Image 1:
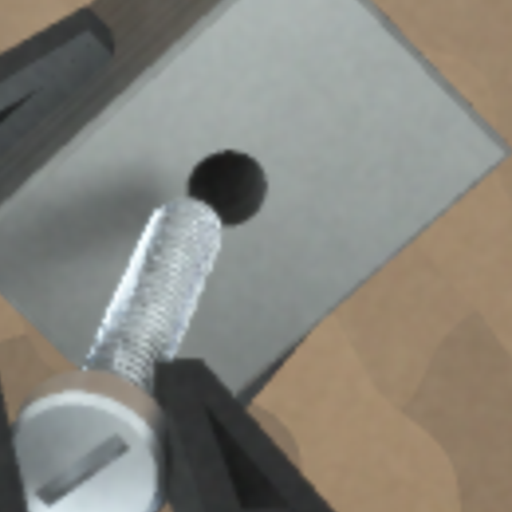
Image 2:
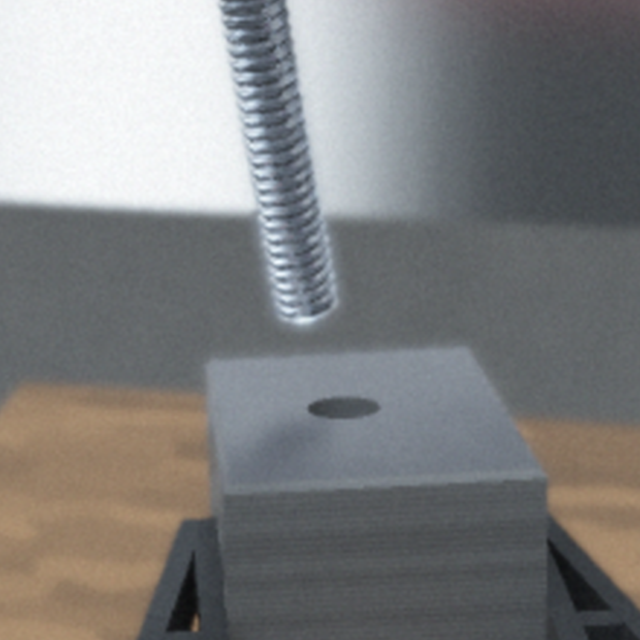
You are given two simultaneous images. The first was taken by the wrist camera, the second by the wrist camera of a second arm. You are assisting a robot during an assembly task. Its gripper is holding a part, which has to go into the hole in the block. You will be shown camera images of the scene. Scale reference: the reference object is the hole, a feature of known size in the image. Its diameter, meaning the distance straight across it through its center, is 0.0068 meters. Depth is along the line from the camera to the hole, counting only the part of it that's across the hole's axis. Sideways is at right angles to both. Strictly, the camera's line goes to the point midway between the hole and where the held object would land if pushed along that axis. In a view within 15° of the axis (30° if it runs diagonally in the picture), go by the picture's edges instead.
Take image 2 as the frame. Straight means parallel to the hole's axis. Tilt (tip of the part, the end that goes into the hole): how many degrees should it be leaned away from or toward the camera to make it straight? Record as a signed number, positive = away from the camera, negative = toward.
-18°
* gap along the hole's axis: 11 mm
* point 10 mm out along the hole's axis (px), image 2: [341, 303]
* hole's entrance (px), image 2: [343, 407]
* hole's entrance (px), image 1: [226, 189]
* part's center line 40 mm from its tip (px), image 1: [87, 457]
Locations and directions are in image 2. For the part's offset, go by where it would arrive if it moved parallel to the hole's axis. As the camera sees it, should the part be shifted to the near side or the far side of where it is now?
the far side
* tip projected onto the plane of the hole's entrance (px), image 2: [309, 421]
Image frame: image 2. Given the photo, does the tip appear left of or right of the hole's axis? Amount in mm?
left, 3 mm
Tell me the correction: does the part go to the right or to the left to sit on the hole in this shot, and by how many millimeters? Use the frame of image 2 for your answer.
To the right, 3 millimeters
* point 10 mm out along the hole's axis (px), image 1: [247, 226]
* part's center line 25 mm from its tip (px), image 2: [261, 54]
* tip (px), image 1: [186, 229]
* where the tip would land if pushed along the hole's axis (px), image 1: [166, 189]
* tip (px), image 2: [306, 308]
